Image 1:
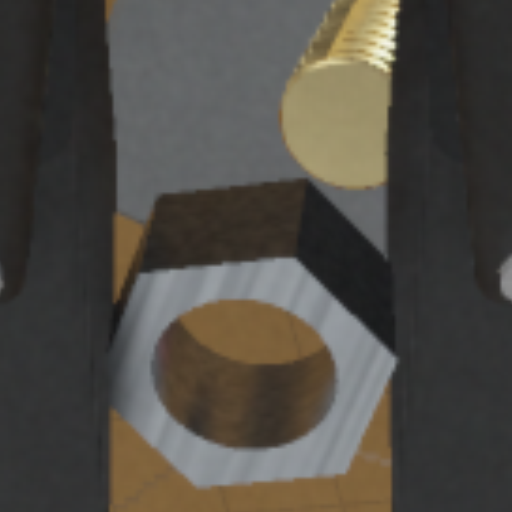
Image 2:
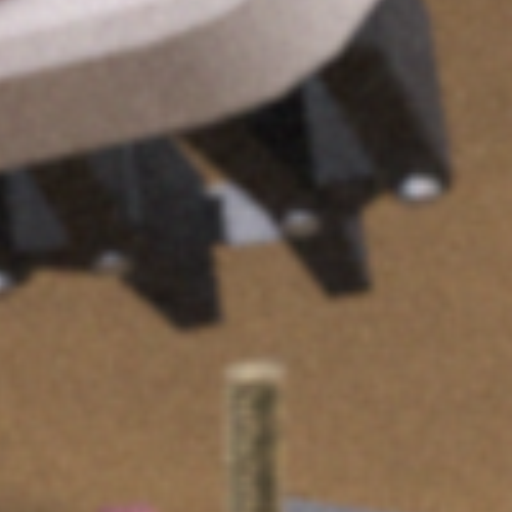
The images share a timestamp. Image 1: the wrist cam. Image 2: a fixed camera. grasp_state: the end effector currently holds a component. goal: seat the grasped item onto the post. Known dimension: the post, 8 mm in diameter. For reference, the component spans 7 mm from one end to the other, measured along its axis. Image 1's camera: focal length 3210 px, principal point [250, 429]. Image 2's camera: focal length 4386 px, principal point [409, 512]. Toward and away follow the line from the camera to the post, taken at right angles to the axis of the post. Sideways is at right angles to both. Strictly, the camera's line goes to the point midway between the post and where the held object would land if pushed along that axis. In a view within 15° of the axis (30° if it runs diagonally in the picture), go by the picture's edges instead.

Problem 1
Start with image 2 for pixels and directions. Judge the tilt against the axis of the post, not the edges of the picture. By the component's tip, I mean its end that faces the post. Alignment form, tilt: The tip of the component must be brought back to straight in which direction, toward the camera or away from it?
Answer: The tip must be brought back 8° away from the camera.
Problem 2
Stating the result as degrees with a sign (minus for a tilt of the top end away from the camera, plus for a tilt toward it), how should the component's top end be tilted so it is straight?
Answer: +8°
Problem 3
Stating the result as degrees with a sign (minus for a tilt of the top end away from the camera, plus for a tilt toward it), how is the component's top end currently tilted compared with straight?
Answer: -8°
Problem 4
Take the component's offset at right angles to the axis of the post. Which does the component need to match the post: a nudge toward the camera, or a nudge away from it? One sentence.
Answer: It needs a nudge toward the camera.
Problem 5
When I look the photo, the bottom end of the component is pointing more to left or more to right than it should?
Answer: right
